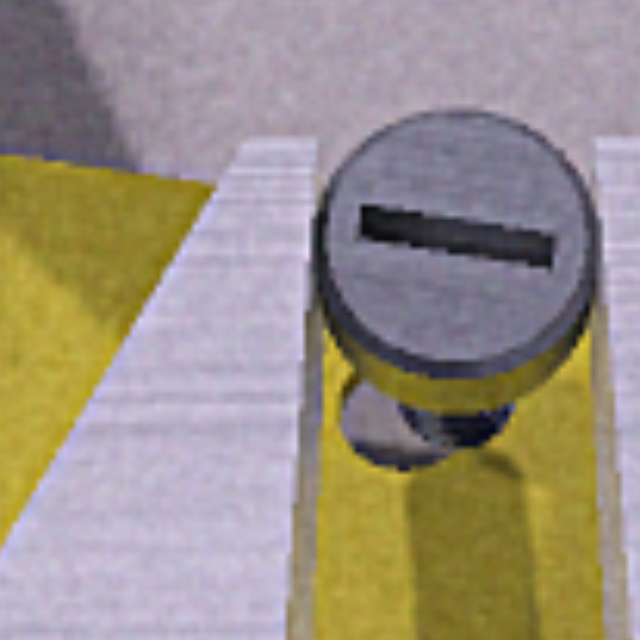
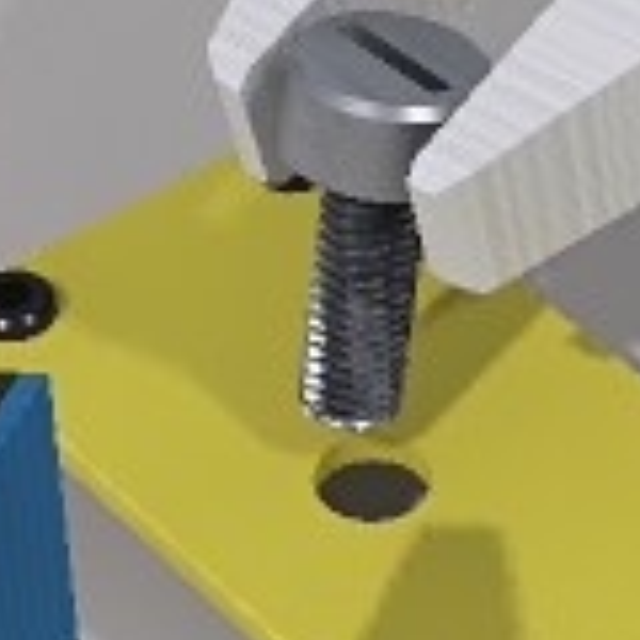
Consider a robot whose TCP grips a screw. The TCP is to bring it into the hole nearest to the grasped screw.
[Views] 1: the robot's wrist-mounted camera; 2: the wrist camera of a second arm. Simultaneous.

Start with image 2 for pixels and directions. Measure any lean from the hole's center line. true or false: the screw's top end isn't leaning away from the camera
false

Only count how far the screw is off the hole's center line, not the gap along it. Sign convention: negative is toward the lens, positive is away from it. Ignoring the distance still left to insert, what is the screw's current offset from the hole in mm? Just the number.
3.4

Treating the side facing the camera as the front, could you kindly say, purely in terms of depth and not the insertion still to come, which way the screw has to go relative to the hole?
Toward the front

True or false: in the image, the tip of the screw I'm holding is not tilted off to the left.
False

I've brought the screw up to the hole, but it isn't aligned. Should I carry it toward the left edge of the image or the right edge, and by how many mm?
The right edge, 1.7 mm

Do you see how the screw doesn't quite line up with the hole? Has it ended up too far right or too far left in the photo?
It's ended up too far left.
